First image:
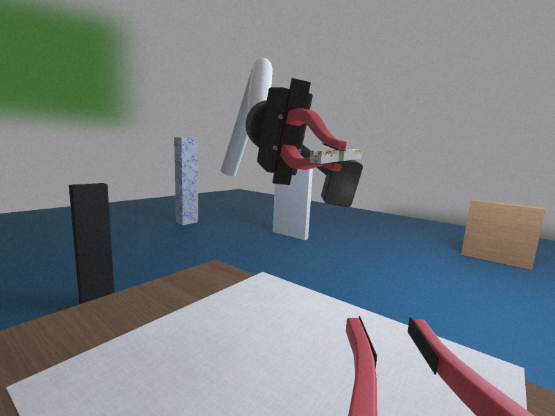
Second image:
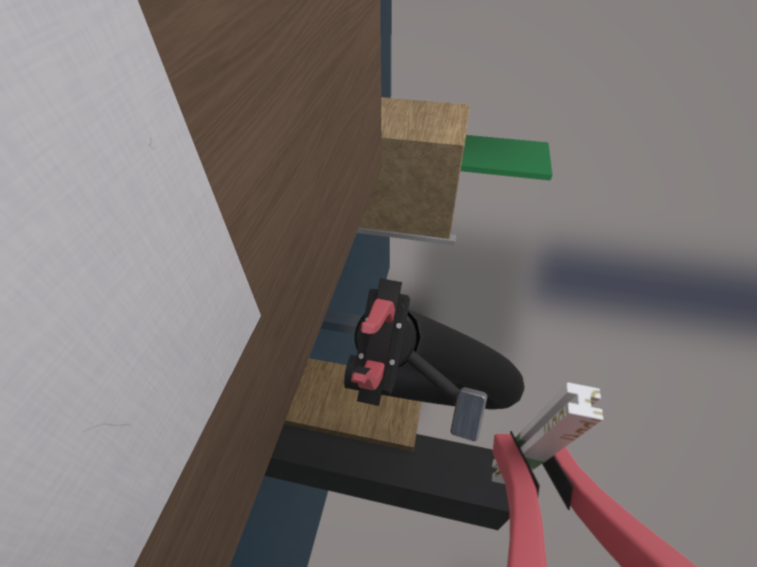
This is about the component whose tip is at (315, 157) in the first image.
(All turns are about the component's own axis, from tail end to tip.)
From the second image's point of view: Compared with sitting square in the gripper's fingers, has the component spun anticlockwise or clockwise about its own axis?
Clockwise

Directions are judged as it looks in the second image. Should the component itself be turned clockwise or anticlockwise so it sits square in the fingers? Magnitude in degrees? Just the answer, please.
11° anticlockwise

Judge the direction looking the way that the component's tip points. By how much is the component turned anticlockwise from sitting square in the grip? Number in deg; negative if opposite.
-11
